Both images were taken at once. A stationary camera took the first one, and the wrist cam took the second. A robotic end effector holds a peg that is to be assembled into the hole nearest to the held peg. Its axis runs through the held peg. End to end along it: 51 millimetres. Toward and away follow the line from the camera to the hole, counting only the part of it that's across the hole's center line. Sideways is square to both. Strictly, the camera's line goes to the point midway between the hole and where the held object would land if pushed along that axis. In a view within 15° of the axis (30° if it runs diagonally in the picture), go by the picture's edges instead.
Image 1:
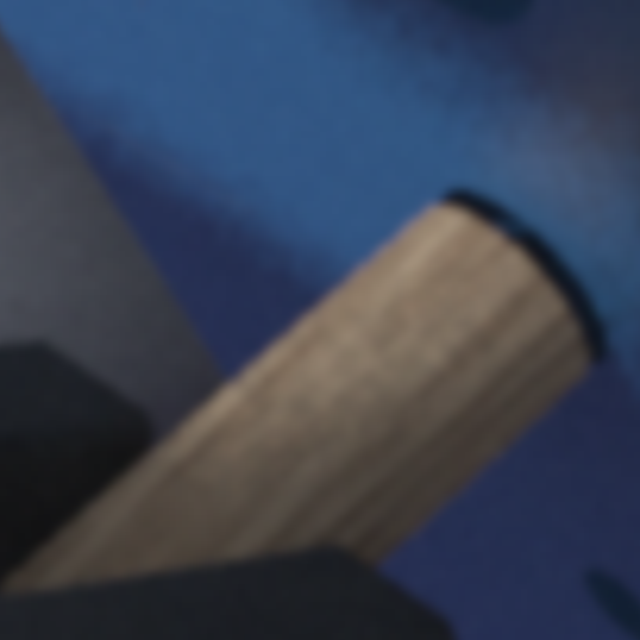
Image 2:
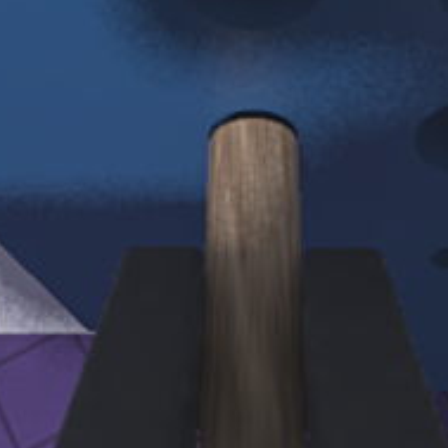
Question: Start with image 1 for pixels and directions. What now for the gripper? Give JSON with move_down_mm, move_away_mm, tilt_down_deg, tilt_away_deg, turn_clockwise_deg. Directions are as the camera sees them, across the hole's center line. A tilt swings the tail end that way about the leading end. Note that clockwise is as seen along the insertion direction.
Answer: {"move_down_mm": 0.0, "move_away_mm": 0.0, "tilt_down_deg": 0, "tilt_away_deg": 0, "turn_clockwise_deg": 0}
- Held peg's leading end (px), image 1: (504, 294)
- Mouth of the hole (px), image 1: (523, 277)
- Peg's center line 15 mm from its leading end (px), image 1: (305, 475)
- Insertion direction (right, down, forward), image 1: [0.60, -0.60, 0.52]
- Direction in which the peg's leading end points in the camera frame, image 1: [0.60, -0.60, 0.52]
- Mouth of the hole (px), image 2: (253, 137)
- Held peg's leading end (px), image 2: (253, 146)
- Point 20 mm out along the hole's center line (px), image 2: (252, 263)
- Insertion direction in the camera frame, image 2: [0.00, -0.68, 0.73]
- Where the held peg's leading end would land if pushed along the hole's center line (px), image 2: (253, 137)
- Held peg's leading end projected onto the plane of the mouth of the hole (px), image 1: (523, 277)
